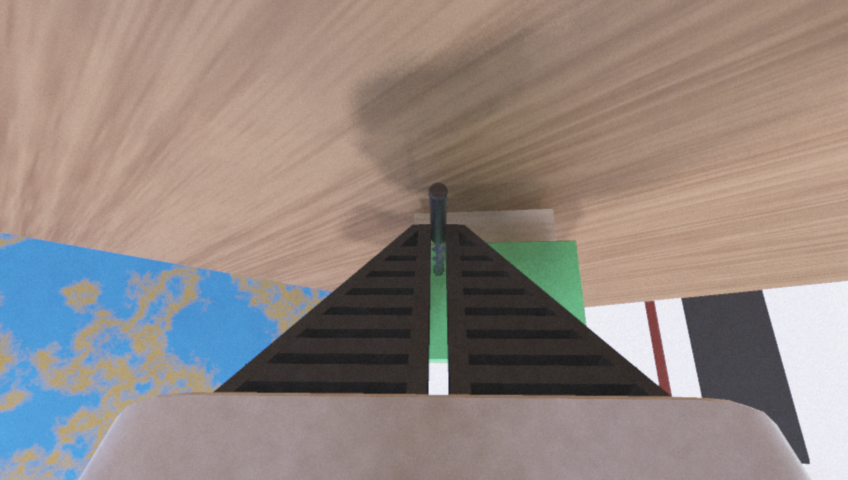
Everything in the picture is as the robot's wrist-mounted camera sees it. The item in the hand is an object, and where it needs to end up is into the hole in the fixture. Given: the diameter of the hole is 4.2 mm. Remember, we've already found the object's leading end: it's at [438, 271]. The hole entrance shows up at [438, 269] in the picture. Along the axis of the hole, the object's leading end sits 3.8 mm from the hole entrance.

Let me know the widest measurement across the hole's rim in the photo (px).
11 px

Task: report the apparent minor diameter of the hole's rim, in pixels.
11 px

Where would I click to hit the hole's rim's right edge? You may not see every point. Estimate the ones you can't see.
[444, 269]

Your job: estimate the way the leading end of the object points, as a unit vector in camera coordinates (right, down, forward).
[0.03, 0.33, 0.94]

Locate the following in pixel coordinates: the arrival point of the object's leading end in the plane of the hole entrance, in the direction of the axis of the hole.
[439, 273]

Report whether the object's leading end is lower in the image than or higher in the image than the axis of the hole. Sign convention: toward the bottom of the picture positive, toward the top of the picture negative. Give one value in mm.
1.5

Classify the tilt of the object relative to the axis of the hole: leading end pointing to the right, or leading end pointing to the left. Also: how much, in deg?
Left, 4.7 deg

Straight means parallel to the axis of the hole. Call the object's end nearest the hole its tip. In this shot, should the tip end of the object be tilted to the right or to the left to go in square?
It should be tilted to the right.
